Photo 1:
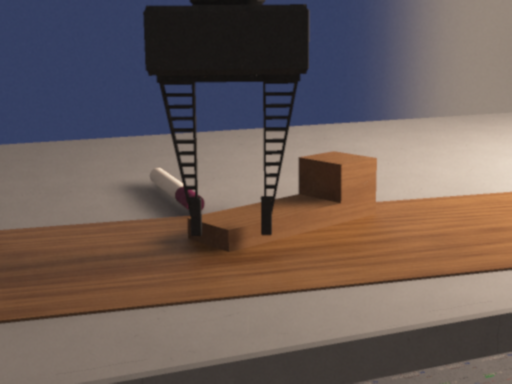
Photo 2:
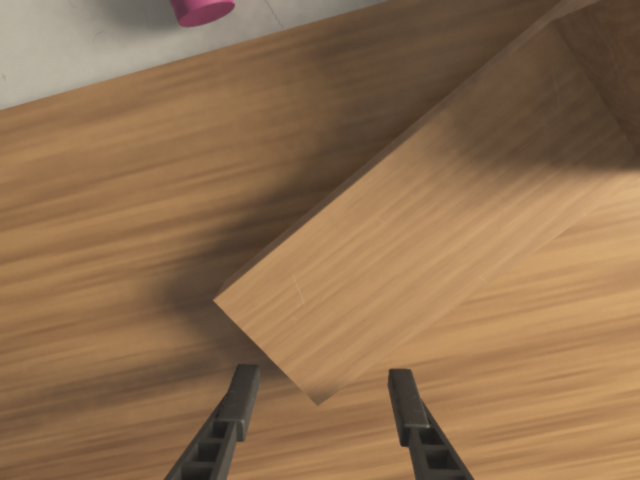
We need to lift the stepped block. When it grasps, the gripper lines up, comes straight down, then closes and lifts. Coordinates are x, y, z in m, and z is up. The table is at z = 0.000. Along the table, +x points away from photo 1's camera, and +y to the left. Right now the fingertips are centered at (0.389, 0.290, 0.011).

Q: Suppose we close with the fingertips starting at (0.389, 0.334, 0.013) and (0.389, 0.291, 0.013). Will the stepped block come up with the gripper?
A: No
